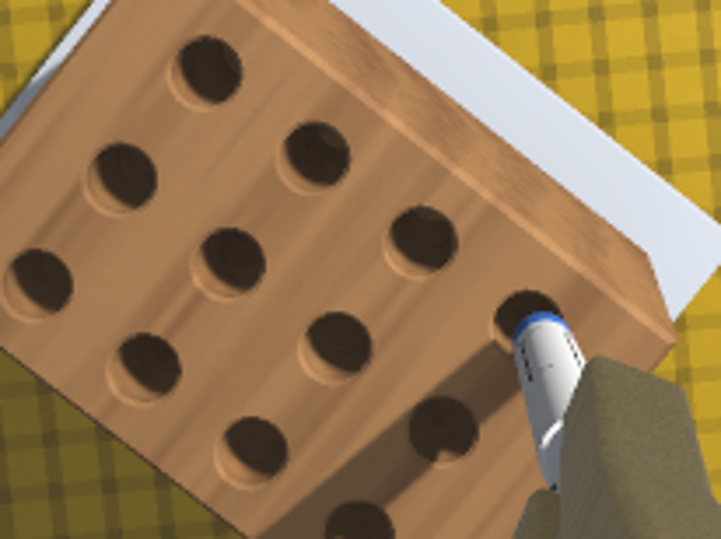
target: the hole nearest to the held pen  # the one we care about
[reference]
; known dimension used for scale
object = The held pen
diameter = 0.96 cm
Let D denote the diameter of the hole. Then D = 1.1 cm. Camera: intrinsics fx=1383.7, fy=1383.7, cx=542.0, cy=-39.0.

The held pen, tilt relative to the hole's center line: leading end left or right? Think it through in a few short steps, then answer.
Leading end at [541, 341]
30 mm back along its center line: [555, 380]
If it were straight, that would be at [544, 410]
The difference has a component of 11.5 px right
At about 7.24 px/mm, that's 11.5 / 7.24 = 1.6 mm
Its back end leans asin(1.6 / 30) = 3° that way, so its leading end points left
Final answer: left

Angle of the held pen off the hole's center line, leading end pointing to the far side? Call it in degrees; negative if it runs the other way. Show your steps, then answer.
If it were straight, the held pen would be seen about 18° from end-on
It's seen about 11° from end-on
Its back end leans 18 - 11 = 7° to the near side, so its leading end points to the far side
Final answer: 7

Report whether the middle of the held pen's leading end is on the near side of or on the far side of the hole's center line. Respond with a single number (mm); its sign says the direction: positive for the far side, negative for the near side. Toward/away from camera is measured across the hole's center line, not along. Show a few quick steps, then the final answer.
Leading end at [541, 341], hole at [526, 327]
Gap along the axis ≈ 5.0 mm
Pushed straight in, it lands at [541, 332]
Its miss has a component of 5.4 px to the far side
Scale that way ≈ 6.05 px/mm
Offset = 5.4 / 6.05 = 0.9 mm
Final answer: 0.9

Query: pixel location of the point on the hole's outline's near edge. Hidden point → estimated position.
[525, 293]

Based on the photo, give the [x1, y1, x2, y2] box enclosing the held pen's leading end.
[518, 317, 565, 365]

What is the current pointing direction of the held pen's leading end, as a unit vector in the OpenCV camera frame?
[-0.06, 0.09, 0.99]
